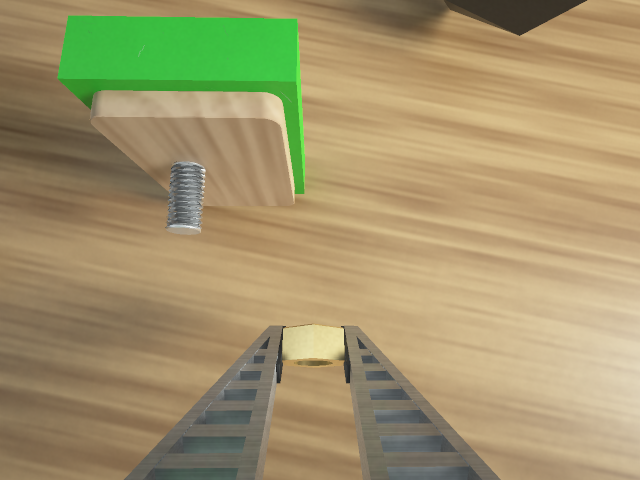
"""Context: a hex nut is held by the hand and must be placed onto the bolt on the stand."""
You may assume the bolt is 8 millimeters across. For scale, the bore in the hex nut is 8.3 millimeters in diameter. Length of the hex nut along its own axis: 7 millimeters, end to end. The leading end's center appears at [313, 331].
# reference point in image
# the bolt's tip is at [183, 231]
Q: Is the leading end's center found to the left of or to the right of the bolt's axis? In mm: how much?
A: 29.6 mm right
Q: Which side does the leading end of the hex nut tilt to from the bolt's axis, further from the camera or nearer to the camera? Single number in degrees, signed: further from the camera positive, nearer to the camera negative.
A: 14.0
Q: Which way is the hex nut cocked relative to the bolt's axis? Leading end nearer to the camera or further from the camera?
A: further
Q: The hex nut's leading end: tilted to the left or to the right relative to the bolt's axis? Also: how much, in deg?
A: 2.8° right
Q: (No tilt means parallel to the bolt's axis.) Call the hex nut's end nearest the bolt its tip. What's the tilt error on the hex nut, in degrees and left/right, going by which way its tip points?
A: 2.8° right
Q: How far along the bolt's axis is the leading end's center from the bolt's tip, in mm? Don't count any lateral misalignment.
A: 22.3 mm
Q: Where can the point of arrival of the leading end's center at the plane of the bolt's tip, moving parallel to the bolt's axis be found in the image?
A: [313, 233]
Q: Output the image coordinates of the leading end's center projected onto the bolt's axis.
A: [175, 331]
